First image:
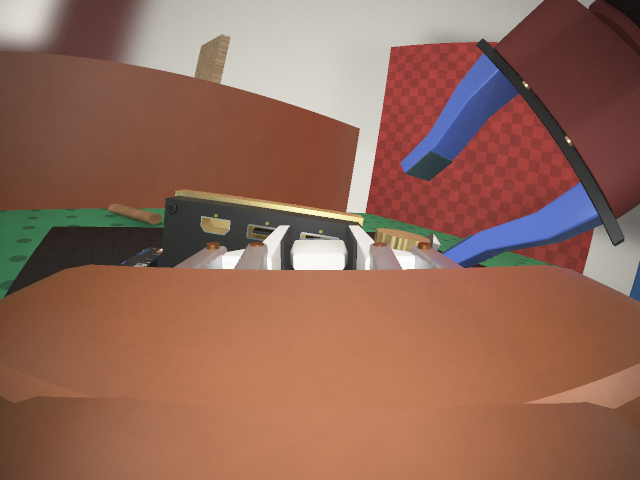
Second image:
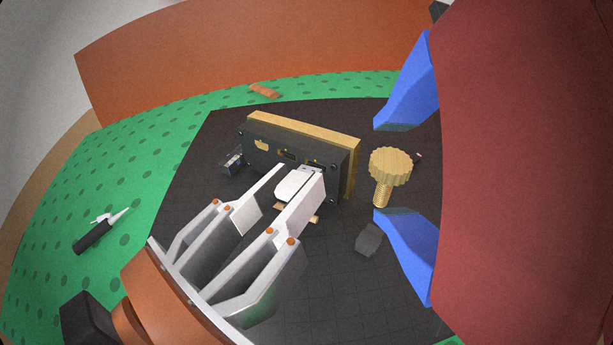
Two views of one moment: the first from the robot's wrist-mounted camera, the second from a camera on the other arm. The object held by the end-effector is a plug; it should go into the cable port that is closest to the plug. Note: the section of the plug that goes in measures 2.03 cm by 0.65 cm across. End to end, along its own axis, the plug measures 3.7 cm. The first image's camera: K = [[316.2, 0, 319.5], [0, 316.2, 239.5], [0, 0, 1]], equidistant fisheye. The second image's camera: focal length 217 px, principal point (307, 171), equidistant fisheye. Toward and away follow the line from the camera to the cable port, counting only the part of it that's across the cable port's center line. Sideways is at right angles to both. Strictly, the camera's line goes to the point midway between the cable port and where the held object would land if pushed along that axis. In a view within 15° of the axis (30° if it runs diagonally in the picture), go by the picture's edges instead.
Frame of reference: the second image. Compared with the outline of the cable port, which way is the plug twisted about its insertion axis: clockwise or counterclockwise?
It's twisted counterclockwise.
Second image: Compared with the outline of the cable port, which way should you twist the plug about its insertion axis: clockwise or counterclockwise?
Twist it clockwise.
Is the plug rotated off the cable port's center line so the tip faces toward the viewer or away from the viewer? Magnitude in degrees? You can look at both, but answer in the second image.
0°
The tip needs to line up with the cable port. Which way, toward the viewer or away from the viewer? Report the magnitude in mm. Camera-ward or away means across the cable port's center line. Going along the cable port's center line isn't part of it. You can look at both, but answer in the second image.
0 mm
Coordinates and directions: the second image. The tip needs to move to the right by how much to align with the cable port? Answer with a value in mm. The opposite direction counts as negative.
0
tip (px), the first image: (319, 244)
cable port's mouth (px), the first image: (319, 242)
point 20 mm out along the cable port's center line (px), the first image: (319, 250)
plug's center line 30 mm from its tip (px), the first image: (318, 258)
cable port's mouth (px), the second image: (315, 165)
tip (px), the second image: (312, 169)
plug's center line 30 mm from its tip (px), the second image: (291, 192)
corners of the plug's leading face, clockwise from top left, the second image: (301, 163), (322, 169), (323, 175), (303, 169)
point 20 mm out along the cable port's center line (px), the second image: (302, 180)
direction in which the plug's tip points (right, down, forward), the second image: [0.53, -0.59, 0.61]
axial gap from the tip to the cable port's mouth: 5 mm
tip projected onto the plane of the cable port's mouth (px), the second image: (315, 165)
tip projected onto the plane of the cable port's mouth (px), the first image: (319, 242)
